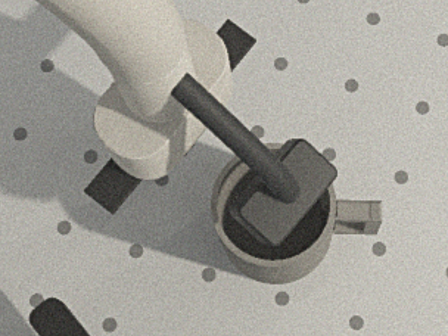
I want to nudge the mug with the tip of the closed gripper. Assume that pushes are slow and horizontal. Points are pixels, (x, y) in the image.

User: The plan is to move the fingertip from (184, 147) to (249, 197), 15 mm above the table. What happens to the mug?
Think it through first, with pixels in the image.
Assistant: In the image, it goes mostly right.
The center of mass is at (285, 218). Projected to the push's height, it's at (285, 224).
The push's line passes through the center of mass.
Pushing right, through the center of mass, slides it with almost no turn.
Answer: It slides along with almost no turn.
